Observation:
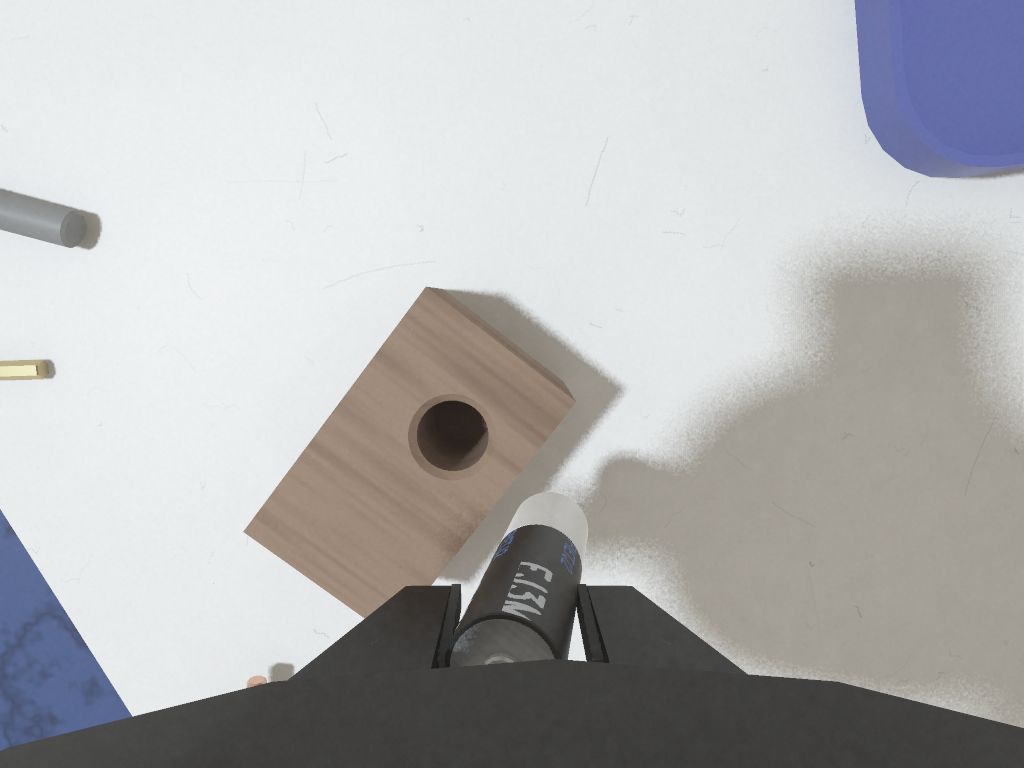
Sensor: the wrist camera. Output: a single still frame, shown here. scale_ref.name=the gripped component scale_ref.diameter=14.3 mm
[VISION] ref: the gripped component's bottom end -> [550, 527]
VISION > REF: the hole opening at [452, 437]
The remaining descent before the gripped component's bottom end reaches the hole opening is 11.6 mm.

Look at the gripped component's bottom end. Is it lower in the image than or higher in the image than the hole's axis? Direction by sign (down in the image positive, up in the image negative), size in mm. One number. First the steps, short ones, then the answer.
Tip at [550, 527], hole at [452, 437]
Gap along the axis ≈ 11.6 mm
Pushed straight in, it lands at [547, 508]
Its miss has a component of 71.3 px down in the image
Scale that way ≈ 4.75 px/mm
Offset = 71.3 / 4.75 = 15.0 mm
Final answer: +15.0

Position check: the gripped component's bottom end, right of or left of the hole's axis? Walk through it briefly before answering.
Tip at [550, 527], hole at [452, 437]
Gap along the axis ≈ 11.6 mm
Pushed straight in, it lands at [547, 508]
Its miss has a component of 95.1 px right
Scale that way ≈ 4.87 px/mm
Offset = 95.1 / 4.87 = 19.5 mm
Final answer: Right

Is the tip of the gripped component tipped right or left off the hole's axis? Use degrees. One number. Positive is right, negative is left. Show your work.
Tip at [550, 527]
30 mm back along its center line: [527, 597]
If it were straight, that would be at [562, 598]
The difference has a component of 34.4 px left
At about 6.87 px/mm, that's 34.4 / 6.87 = 5.0 mm
Its tail end leans asin(5.0 / 30) = 10° that way, so its tip points right
Final answer: +10
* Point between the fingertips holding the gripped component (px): [518, 595]
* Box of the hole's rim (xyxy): [415, 401, 488, 473]
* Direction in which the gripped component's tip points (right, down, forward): [0.17, -0.13, 0.98]
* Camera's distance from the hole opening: 13.8 cm
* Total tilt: 10°
